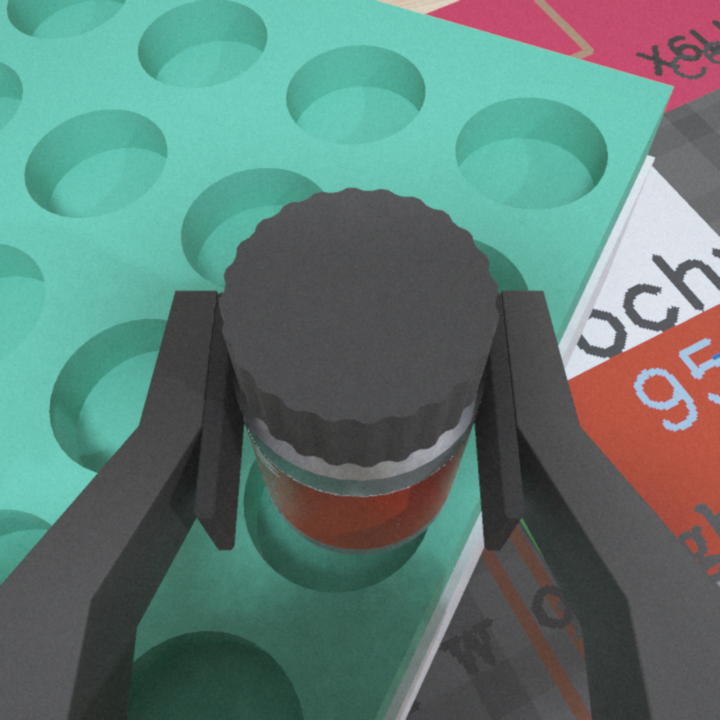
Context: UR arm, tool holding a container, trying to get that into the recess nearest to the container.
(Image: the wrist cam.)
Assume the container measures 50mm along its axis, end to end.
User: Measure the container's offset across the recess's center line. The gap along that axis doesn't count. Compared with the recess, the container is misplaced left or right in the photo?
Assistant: Right

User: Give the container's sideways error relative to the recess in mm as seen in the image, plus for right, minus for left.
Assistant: +5 mm

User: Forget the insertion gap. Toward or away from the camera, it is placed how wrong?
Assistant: Too far away from the camera

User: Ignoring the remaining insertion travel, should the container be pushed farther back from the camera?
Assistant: No.

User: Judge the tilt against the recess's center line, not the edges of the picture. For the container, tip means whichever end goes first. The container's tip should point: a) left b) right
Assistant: b

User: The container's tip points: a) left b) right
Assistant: a

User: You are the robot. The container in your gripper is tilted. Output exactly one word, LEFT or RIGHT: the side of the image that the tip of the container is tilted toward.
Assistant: LEFT
